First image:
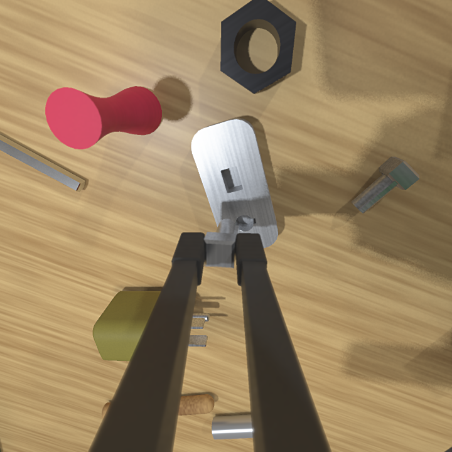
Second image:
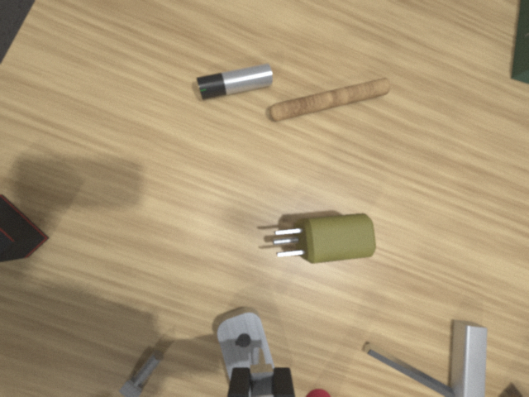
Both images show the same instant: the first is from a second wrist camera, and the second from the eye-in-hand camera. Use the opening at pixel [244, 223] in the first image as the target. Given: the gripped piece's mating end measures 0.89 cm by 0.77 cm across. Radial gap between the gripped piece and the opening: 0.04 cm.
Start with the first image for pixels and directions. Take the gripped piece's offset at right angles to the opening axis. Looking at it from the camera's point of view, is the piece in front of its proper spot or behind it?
front
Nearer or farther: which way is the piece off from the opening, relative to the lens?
Nearer
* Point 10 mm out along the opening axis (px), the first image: (243, 232)
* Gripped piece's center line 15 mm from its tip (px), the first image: (222, 242)
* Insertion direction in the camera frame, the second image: [-0.11, 0.09, 0.99]
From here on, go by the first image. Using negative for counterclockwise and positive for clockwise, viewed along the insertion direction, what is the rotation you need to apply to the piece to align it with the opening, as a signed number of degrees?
-17.3°
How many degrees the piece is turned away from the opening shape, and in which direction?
17.3° clockwise
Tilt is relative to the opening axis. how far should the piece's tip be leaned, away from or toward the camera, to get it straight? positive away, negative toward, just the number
-2.5°
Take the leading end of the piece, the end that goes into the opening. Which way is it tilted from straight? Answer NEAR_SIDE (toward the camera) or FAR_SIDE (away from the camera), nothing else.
FAR_SIDE
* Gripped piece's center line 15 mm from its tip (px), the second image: (259, 371)
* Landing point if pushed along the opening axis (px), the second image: (255, 344)
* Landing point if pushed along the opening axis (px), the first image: (229, 216)
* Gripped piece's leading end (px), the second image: (257, 354)
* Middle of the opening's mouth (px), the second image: (243, 340)
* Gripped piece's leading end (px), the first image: (227, 226)
